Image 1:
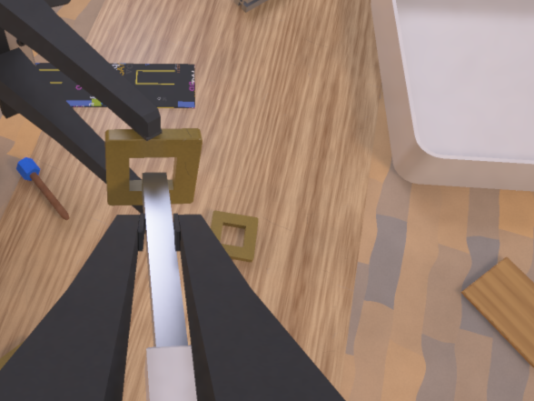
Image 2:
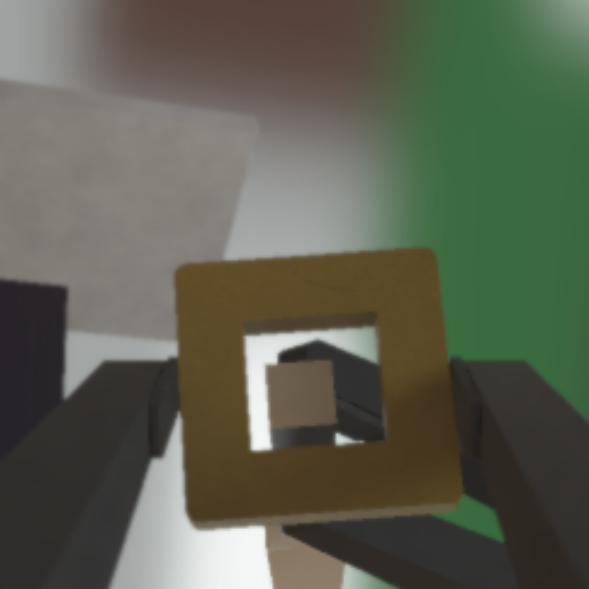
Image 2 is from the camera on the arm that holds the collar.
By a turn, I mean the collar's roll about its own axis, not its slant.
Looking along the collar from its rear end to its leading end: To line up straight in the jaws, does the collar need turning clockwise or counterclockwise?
Clockwise
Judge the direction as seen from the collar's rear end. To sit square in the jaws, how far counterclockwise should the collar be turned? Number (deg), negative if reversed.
-4
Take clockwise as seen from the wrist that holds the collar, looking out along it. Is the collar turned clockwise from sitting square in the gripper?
No
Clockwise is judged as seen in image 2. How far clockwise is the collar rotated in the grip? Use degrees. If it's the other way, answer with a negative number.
-4
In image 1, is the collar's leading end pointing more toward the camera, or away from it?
Toward
